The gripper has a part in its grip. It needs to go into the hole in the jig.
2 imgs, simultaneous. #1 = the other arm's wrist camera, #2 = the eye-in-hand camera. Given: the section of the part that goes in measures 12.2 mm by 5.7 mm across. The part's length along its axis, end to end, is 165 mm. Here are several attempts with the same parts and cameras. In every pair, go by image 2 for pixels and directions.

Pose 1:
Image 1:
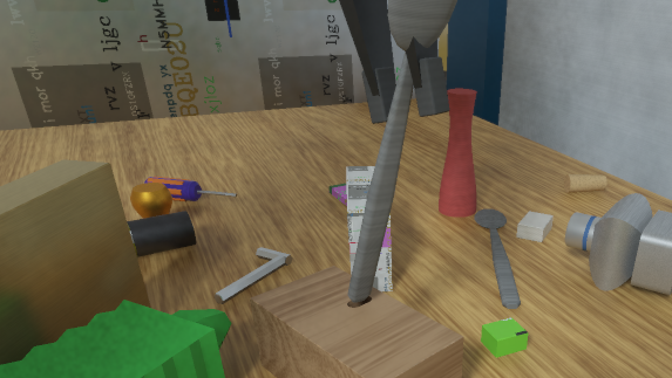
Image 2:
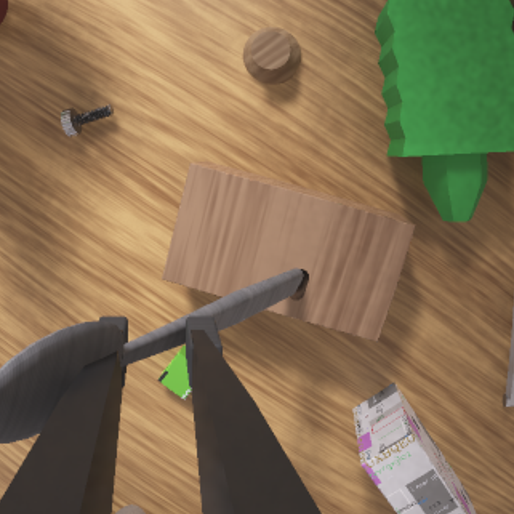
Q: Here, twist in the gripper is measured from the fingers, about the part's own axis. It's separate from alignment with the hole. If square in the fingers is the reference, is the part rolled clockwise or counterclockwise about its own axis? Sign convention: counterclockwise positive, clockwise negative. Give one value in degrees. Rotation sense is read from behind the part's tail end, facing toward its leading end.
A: -26
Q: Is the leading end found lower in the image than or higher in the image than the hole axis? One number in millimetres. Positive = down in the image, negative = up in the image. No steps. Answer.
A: -2
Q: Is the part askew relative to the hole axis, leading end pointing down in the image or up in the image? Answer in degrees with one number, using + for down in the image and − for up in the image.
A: 4
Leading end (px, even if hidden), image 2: (296, 280)

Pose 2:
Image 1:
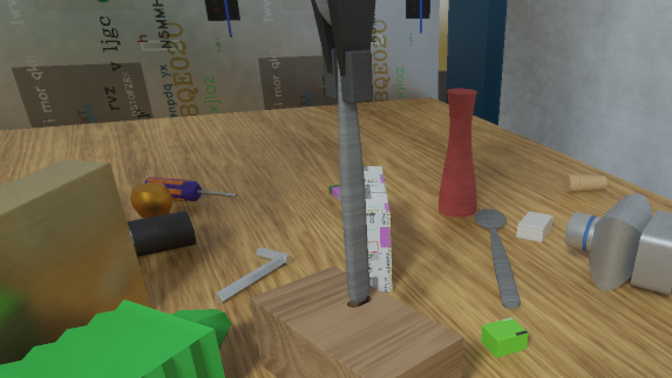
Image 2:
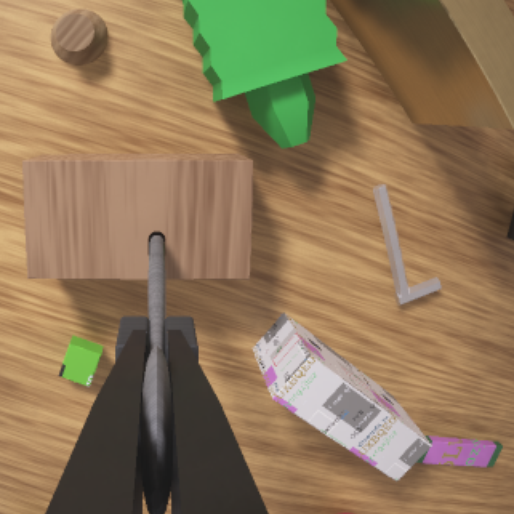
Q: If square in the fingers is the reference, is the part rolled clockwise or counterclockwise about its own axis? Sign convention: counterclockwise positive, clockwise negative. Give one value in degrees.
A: 0
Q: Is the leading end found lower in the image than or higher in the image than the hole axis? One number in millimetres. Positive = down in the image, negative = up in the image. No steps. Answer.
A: 0
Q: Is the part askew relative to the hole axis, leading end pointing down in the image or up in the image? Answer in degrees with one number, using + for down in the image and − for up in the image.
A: 0
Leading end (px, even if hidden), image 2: (156, 247)
